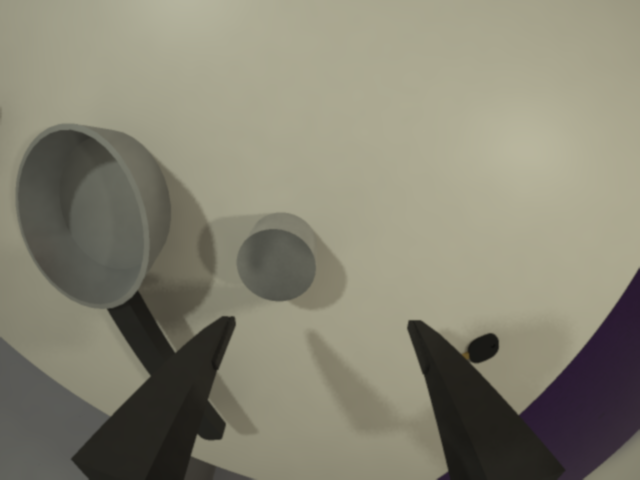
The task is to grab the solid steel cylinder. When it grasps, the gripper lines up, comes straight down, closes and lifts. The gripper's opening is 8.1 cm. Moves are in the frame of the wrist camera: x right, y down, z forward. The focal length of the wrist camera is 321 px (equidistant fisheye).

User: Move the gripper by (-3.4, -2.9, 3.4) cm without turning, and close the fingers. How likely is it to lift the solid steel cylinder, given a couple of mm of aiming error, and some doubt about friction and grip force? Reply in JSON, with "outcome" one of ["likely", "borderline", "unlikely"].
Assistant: {"outcome": "likely"}

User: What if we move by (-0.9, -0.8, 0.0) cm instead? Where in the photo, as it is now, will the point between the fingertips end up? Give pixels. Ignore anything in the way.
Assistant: (301, 308)

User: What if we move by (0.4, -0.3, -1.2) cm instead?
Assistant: (330, 325)

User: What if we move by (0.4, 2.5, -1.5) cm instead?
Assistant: (330, 386)
